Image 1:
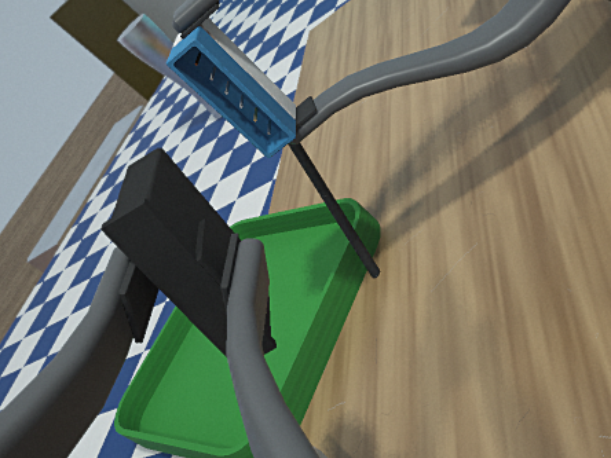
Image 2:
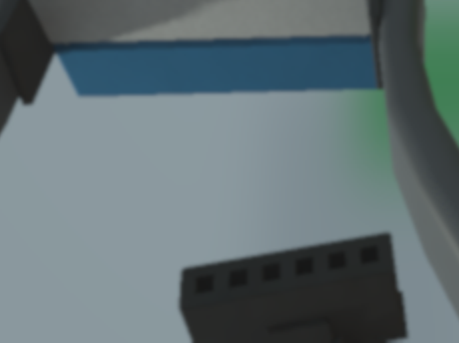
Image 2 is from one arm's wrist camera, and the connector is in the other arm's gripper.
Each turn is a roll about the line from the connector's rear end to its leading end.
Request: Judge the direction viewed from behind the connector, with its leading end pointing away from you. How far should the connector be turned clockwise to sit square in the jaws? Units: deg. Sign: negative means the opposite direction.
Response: +27

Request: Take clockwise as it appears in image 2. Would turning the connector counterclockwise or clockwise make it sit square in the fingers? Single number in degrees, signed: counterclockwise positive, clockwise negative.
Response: +27

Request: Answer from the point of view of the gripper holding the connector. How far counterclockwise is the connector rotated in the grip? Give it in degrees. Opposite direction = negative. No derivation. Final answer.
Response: +27
